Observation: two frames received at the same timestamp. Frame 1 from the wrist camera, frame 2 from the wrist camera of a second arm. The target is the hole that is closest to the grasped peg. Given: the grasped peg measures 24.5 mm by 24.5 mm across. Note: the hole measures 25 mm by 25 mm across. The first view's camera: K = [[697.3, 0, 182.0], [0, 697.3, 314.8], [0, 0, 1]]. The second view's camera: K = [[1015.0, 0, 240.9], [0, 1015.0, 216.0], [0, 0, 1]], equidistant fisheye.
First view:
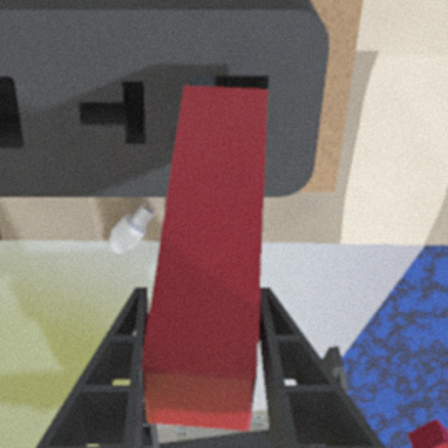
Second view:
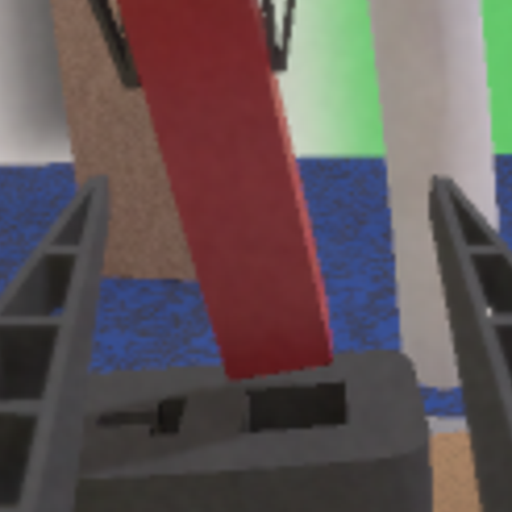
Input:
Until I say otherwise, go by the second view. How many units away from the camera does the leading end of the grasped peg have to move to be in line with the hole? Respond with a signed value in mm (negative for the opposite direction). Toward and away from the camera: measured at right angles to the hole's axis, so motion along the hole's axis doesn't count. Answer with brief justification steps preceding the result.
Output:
The second view: leading end at (280, 343), hole at (294, 406)
The first view: leading end at (224, 120), hole at (228, 113)
Let g be the gap along the axis, d the offset away from the second view's camera, and s the offset to the right in the second view
s ≈ -1.8 mm
In the second view it looks 15.3 mm out along the axis: 0.91 g + 0.41 d = 15.3
In the first view it looks 1.7 mm out along the axis: 0.37 g - 0.92 d + 0.1 s = 1.7
Solving: g = 15.0 mm, d = 4.0 mm
=> -4.0
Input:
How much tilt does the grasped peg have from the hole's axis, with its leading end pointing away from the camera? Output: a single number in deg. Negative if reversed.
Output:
16
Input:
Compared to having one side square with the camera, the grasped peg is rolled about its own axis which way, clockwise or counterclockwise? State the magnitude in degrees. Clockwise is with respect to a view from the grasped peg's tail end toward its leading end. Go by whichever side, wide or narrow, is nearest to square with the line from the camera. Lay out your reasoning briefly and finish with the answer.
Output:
Across its leading end, its midline runs from (233, 351) to (327, 335)
Square to the camera, that would run from (233, 355) to (326, 331)
So it's rolled about 8° clockwise
=> Clockwise, 8 degrees
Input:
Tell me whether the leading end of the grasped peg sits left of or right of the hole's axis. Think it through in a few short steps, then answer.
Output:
Leading end at (280, 343), hole at (294, 406)
Gap along the axis ≈ 15.0 mm
Pushed straight in, it lands at (286, 400)
Its miss has a component of 7.6 px left
Scale that way ≈ 4.14 px/mm
Offset = 7.6 / 4.14 = 1.8 mm
=> Left
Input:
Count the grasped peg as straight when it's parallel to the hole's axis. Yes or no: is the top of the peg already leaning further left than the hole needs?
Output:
yes
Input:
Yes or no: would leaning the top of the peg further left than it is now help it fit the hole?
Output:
no
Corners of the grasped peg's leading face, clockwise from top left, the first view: (187, 86), (264, 90), (258, 151), (187, 147)
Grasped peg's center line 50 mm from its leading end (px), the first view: (213, 240)
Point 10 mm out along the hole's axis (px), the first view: (229, 125)
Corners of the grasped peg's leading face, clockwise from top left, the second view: (234, 323), (324, 307), (329, 364), (232, 381)
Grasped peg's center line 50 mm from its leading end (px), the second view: (233, 159)
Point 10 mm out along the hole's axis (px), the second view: (290, 368)
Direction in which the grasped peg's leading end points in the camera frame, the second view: [0.22, 0.85, 0.48]
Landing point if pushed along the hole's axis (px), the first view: (222, 102)
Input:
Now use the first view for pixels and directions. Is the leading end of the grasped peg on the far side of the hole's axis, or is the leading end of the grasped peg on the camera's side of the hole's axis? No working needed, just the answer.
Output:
Camera's side
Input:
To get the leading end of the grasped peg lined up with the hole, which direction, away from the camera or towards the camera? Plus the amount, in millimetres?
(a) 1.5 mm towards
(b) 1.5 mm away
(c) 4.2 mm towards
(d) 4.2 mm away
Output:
d
